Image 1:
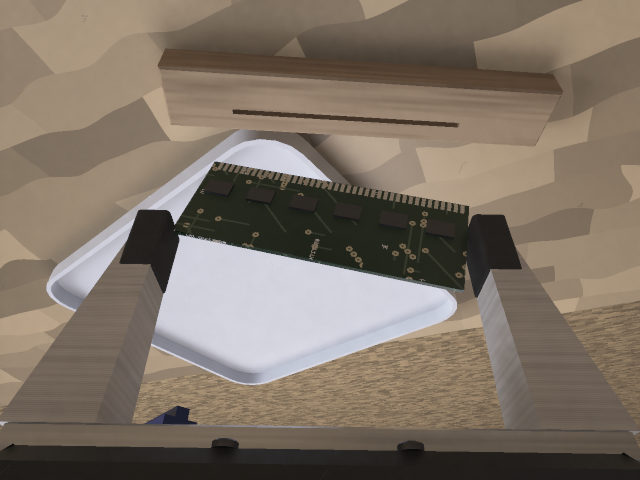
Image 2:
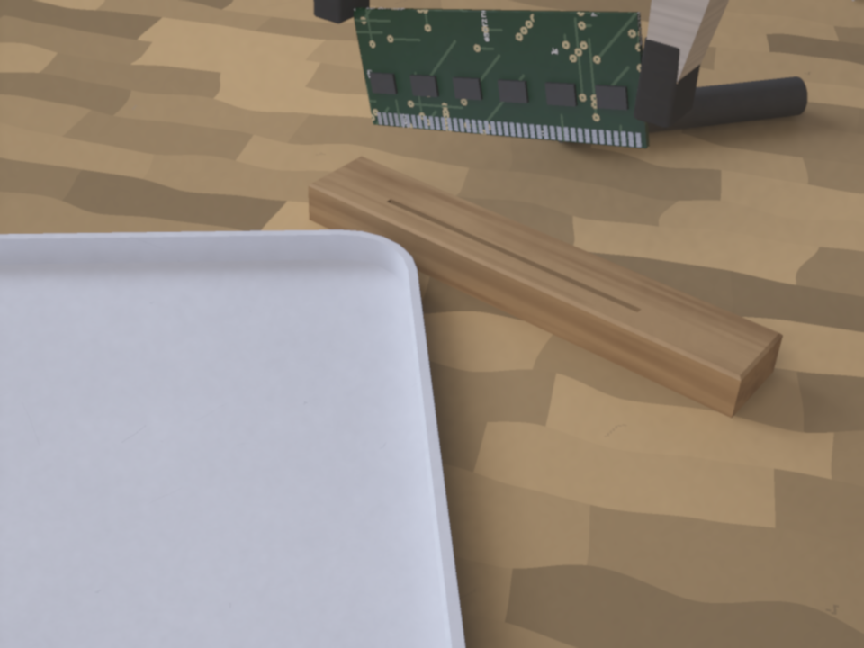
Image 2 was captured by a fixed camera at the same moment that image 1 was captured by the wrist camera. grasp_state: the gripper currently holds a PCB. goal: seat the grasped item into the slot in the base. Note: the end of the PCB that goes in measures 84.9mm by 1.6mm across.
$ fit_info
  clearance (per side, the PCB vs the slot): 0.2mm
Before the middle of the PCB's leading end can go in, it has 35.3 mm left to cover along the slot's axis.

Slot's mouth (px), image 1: (346, 118)
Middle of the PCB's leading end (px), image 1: (336, 184)
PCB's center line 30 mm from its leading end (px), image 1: (313, 252)
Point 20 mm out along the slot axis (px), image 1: (348, 152)
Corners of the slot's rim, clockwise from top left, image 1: (236, 109), (455, 122), (453, 127), (237, 114)
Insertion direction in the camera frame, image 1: [0.01, -0.76, 0.65]
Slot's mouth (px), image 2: (506, 252)
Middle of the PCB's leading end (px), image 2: (500, 135)
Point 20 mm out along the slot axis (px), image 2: (511, 189)
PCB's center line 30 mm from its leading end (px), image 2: (486, 22)
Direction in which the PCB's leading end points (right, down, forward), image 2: [0.15, 0.87, 0.47]
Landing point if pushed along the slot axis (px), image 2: (491, 248)
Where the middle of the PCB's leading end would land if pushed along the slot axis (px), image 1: (335, 120)
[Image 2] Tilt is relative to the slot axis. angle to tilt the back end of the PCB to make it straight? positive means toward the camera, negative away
+7°
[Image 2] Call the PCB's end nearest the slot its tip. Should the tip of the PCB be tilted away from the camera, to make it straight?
Yes
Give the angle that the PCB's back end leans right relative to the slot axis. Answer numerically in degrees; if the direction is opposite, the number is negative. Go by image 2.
-11
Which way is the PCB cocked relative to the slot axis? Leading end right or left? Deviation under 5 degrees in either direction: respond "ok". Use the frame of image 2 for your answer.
Right
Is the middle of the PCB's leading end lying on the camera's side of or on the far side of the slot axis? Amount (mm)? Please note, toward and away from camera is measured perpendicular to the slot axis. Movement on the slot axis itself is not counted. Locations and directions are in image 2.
Far side, 1.4 mm
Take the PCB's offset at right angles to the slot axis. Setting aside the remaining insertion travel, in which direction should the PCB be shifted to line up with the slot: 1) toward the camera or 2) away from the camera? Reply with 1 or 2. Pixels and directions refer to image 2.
1
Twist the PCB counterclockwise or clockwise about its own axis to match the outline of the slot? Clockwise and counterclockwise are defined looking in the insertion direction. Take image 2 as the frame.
Clockwise
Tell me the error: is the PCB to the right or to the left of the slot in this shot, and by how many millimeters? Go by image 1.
To the left, 4.3 millimeters
